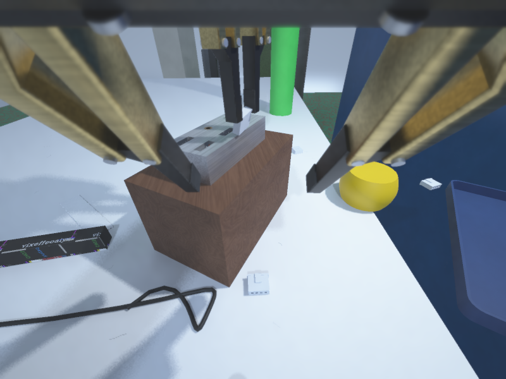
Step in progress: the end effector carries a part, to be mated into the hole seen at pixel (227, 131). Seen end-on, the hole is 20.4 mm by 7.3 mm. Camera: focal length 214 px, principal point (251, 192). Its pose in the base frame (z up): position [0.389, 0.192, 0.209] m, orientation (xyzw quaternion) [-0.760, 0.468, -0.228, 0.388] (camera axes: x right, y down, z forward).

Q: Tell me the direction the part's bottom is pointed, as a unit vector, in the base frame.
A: [0.14, 0.27, -0.95]
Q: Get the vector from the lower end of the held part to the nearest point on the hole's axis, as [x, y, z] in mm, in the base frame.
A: [-3.3, 13.1, 0.0]
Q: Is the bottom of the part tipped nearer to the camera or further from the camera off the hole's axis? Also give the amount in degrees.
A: 15° further
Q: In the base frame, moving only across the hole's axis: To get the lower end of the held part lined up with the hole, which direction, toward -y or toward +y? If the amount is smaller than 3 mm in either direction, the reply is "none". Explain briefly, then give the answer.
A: Move to the right ≈ -12.9 mm, along [0.53, -0.85, 0.00]
Move further from the camera ≈ 4.2 mm, along [0.85, 0.53, 0.00]
y: -12.9 × -0.85 + 4.2 × 0.53 = 13.2 mm
So: +y
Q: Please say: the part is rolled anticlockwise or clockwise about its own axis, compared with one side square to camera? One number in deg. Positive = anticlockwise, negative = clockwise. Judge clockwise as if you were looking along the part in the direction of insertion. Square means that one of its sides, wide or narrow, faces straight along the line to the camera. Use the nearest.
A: -24
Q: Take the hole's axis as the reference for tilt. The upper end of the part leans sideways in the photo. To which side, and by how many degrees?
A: Right, 9°
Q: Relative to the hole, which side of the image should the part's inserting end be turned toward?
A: Right
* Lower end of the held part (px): (240, 129)
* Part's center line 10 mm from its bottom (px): (242, 120)
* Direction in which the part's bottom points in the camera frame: [-0.17, 0.62, 0.77]
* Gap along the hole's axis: 3.1 mm
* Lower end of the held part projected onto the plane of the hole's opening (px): (241, 132)
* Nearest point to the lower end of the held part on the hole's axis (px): (227, 128)
